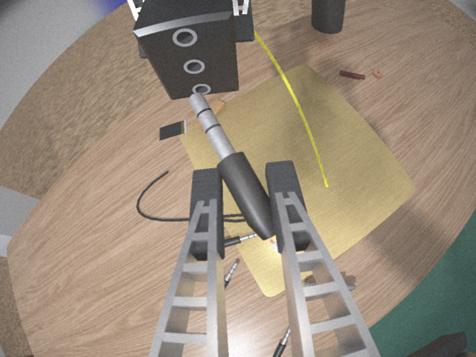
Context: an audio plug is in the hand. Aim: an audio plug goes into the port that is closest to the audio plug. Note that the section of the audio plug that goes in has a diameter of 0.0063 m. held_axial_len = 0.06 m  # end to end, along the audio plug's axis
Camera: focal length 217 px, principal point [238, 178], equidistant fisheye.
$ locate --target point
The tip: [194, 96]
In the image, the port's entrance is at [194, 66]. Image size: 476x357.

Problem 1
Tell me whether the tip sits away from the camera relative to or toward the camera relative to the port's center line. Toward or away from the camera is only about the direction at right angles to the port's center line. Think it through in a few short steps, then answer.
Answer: Tip at [194, 96], port at [194, 66]
Gap along the axis ≈ 18.5 mm
Pushed straight in, it lands at [195, 63]
Its miss has a component of 3.3 px toward the camera
Scale that way ≈ 1.5 px/mm
Offset = 3.3 / 1.5 = 2.2 mm
Answer: Toward
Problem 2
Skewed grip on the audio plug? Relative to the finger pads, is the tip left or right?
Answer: Left
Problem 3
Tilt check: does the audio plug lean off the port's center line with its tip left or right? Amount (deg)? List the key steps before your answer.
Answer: Tip at [194, 96]
50 mm back along its center line: [257, 210]
If it were straight, that would be at [199, 227]
The difference has a component of 59.3 px right
At about 3.0 px/mm, that's 59.3 / 3.0 = 19.8 mm
Its back end leans asin(19.8 / 50) = 23° that way, so its tip points left
Answer: Left, 23 degrees
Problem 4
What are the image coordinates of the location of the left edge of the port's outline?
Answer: [186, 67]
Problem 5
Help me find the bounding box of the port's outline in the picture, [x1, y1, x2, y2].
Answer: [186, 61, 201, 71]
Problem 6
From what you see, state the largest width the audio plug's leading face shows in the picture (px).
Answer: 11 px
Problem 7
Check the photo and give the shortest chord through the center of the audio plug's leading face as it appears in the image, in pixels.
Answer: 6 px
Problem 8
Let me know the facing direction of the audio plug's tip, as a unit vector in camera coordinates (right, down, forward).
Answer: [-0.48, -0.87, 0.16]
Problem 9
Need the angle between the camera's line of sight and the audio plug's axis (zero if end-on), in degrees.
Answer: 57 degrees
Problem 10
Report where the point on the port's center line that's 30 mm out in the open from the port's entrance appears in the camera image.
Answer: [193, 124]
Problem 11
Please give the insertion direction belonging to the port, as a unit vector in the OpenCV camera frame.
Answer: [-0.09, -0.97, 0.23]
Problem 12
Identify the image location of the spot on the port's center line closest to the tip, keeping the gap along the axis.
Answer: [193, 99]
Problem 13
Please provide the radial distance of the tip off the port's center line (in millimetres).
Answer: 2.2 mm
